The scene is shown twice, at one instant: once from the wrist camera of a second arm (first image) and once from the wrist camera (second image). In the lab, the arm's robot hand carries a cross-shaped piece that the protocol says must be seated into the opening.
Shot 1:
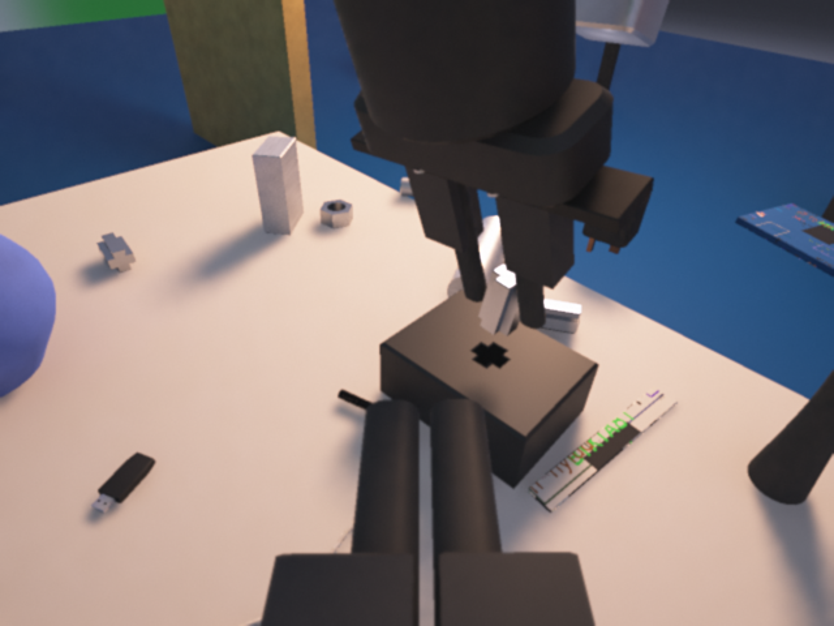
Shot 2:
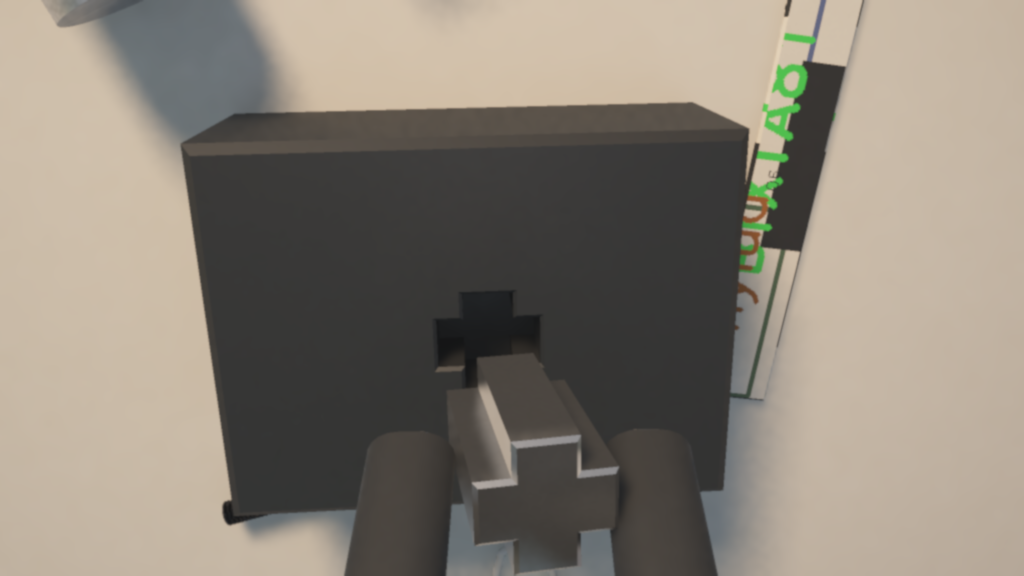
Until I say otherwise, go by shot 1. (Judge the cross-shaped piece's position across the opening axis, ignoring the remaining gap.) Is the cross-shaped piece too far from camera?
No
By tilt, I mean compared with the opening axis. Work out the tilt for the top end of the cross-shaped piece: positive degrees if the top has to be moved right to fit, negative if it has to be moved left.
-7.2°
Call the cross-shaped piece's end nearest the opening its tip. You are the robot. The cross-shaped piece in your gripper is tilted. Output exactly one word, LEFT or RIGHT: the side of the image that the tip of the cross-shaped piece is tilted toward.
LEFT
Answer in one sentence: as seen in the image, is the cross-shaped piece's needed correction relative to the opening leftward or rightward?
Its needed correction is leftward.
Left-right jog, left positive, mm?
0.8 mm
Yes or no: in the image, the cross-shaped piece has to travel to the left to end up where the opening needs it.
Yes
